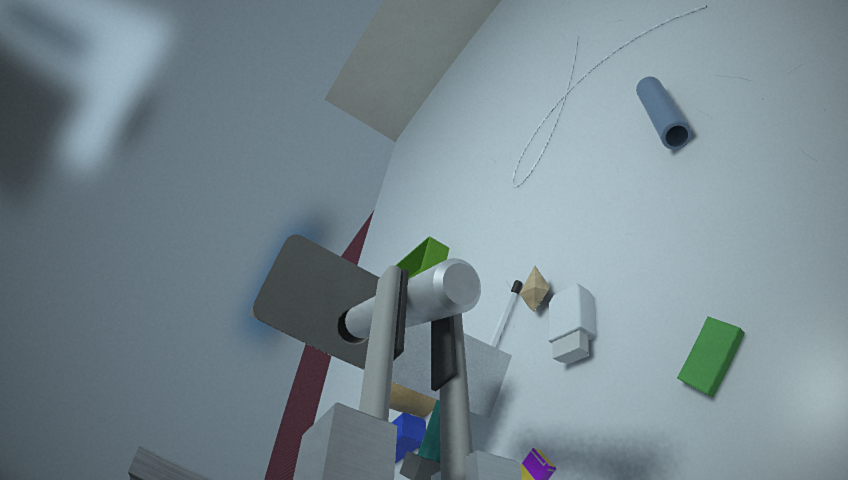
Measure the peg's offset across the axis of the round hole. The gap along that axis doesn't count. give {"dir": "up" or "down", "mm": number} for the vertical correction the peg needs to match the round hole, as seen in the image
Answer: {"dir": "down", "mm": 2}
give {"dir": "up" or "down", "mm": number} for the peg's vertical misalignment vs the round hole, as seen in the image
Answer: {"dir": "up", "mm": 2}
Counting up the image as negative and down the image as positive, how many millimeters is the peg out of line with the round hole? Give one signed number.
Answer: -2 mm
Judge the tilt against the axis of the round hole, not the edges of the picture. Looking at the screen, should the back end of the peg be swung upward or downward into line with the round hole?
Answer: downward
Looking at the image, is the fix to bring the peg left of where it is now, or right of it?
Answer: The fix is to bring it right.
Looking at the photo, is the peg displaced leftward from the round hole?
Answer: Yes
